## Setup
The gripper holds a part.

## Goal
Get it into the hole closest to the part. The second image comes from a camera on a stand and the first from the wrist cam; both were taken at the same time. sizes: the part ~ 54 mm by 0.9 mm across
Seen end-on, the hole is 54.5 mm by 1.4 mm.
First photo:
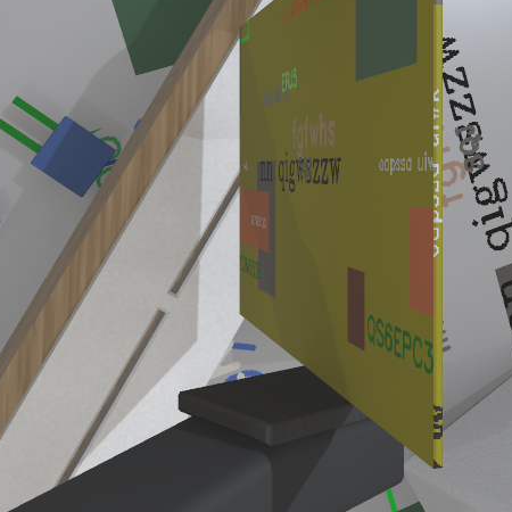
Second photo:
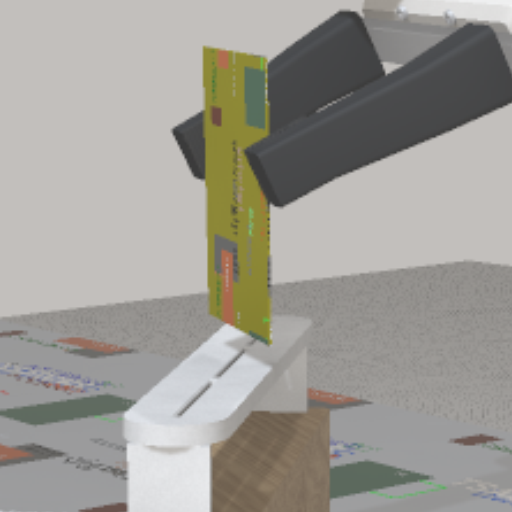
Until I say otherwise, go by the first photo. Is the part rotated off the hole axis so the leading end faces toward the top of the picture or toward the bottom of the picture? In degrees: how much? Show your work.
Leading end at [241, 170]
50 mm back along its center line: [320, 170]
If it were straight, that would be at [311, 186]
The difference has a component of 15.5 px toward the top of the picture
At about 7.6 px/mm, that's 15.5 / 7.6 = 2.0 mm
Its tail end leans asin(2.0 / 50) = 2° that way, so its leading end points toward the bottom of the picture
=> down, 2°

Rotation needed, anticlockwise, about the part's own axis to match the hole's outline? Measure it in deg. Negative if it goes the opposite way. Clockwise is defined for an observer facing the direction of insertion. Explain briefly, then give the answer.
Across its leading end, its midline runs from [241, 306] to [241, 34]
Matched to the hole, that would run from [172, 290] to [307, 56]
So it's rolled about 30° anticlockwise
=> -30

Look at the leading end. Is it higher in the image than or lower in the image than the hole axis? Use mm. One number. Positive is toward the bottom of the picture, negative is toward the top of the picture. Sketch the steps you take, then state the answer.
Leading end at [241, 170], hole at [242, 174]
Gap along the axis ≈ 10.2 mm
Pushed straight in, it lands at [232, 168]
Its miss has a component of 6.1 px toward the top of the picture
Scale that way ≈ 4.97 px/mm
Offset = 6.1 / 4.97 = 1.2 mm
=> -1.2

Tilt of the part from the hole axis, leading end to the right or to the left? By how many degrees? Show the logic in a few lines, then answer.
Leading end at [241, 170]
50 mm back along its center line: [320, 170]
If it were straight, that would be at [311, 186]
The difference has a component of 9.2 px to the right
At about 7.33 px/mm, that's 9.2 / 7.33 = 1.3 mm
Its tail end leans asin(1.3 / 50) = 1° that way, so its leading end points to the left
=> left, 1°

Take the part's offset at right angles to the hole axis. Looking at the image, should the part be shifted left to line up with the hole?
No

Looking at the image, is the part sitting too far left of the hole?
Yes

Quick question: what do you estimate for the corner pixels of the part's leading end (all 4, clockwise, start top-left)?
[239, 34], [243, 35], [243, 306], [239, 306]

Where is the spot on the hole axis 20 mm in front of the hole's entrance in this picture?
[263, 179]

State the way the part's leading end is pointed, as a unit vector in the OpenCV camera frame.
[-0.30, 0.00, 0.96]

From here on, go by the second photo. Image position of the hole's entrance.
[231, 361]

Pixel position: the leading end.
[239, 329]

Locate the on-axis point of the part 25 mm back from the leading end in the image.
[237, 250]

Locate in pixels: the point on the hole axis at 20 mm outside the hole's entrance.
[230, 298]

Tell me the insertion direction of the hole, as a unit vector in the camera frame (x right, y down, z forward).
[0.02, 0.98, 0.21]

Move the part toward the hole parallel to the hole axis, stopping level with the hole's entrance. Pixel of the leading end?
[239, 361]

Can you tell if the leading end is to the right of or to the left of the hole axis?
right

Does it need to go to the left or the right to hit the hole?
left
